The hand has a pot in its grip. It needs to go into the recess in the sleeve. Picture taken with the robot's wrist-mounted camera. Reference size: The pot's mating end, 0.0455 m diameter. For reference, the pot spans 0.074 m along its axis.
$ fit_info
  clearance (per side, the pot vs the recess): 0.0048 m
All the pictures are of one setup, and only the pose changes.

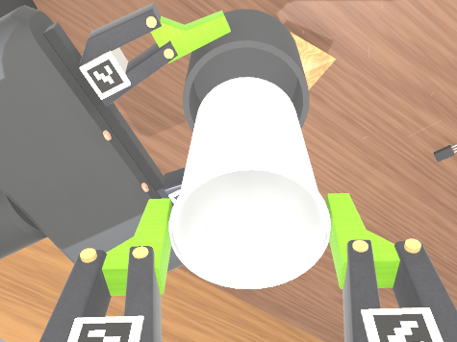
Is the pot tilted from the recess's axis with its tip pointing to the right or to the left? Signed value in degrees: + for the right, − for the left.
0
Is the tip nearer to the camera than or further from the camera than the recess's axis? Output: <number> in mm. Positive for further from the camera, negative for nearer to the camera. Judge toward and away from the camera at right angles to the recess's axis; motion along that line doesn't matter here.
0
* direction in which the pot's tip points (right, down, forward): [-0.02, -0.66, 0.75]

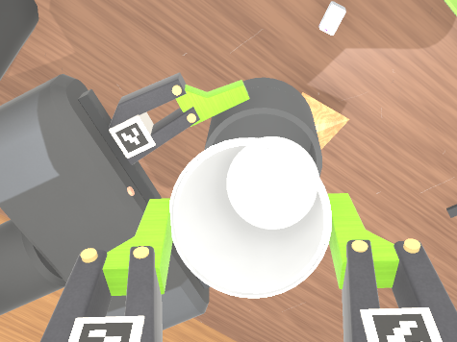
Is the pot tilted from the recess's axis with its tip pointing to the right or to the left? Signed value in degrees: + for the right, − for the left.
+7
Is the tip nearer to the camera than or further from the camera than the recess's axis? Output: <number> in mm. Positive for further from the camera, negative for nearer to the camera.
0
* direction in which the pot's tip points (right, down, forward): [0.15, -0.26, 0.96]

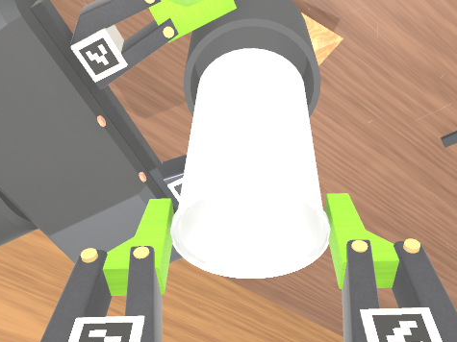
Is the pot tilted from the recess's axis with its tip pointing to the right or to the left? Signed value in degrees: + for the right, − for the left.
+2
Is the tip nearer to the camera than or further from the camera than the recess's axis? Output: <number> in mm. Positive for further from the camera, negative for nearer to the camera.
-3
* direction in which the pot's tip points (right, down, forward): [0.01, -0.82, 0.58]

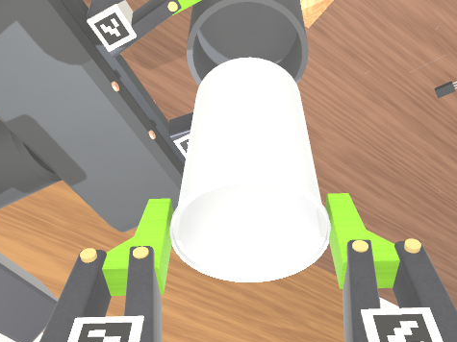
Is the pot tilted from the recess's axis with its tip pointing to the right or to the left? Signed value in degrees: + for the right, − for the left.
0
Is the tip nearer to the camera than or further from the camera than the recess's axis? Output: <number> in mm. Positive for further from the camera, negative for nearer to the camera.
-4
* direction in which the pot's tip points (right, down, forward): [-0.01, -0.77, 0.64]

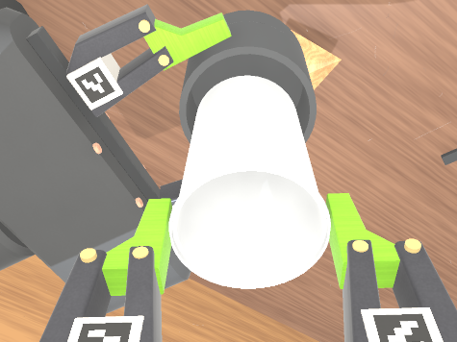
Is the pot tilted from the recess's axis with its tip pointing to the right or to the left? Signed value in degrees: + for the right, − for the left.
0
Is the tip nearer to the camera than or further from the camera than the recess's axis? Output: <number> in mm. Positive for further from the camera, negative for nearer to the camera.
+3
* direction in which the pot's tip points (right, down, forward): [-0.02, -0.67, 0.75]
